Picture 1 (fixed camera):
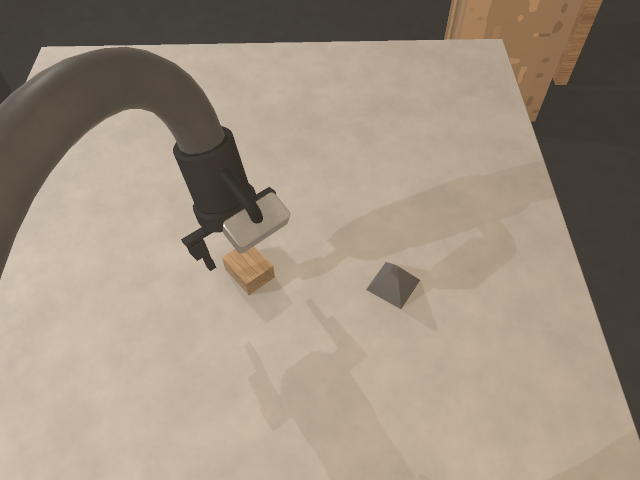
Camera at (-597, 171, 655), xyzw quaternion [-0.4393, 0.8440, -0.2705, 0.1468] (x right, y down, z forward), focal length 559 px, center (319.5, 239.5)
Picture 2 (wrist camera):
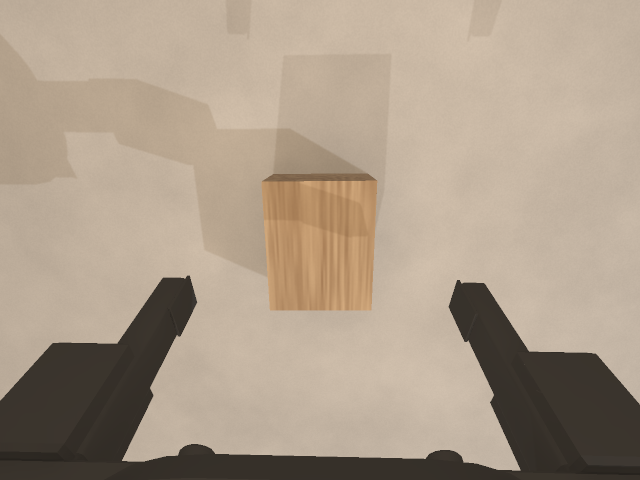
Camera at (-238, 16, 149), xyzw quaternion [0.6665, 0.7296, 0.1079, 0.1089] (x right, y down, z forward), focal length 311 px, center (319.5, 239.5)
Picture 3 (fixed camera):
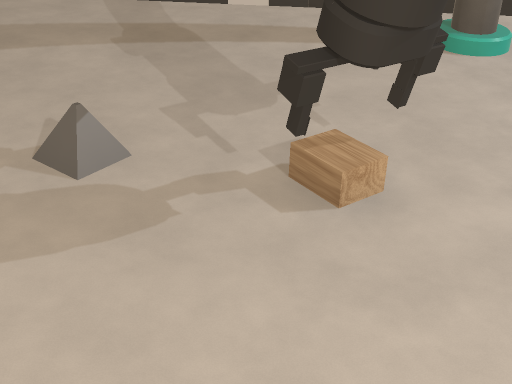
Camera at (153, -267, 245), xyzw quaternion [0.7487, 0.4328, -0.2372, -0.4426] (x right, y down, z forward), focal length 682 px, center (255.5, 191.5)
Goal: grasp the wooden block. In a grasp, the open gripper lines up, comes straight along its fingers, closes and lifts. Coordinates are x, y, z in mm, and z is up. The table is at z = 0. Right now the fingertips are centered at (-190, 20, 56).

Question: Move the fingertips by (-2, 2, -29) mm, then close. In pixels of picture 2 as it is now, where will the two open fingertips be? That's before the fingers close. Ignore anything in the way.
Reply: (227, 254) and (432, 257)

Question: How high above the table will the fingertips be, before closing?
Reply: 27 mm

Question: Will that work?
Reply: Yes
